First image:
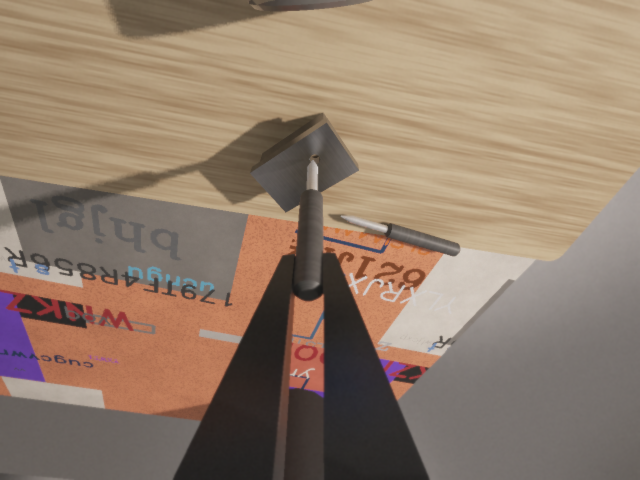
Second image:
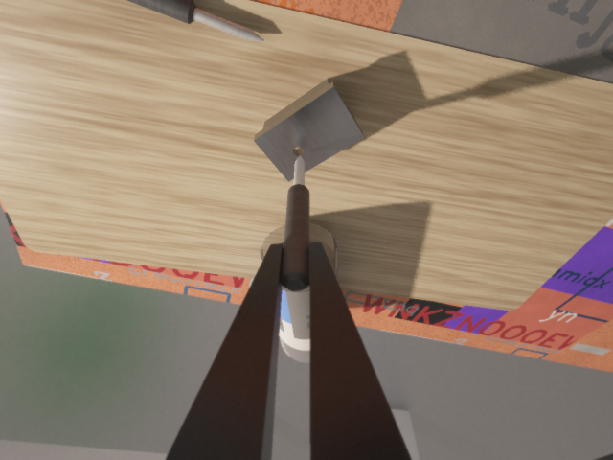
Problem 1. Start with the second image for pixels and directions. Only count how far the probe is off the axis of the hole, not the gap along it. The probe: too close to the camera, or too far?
Too far
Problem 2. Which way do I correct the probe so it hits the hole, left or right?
left
